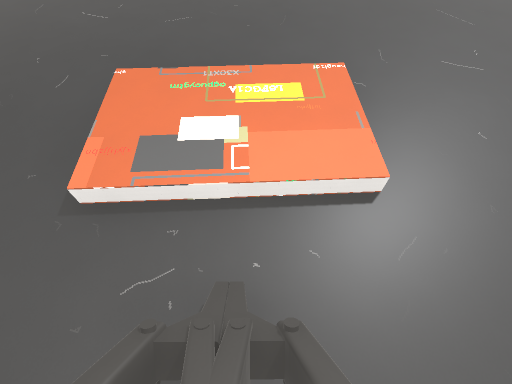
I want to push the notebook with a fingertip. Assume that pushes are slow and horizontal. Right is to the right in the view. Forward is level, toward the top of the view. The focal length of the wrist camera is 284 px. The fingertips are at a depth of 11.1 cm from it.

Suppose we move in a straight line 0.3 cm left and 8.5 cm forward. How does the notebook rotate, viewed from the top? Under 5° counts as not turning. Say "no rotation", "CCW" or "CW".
no rotation

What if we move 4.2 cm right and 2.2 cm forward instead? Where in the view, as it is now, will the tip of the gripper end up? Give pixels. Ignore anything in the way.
(328, 243)

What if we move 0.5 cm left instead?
(217, 295)
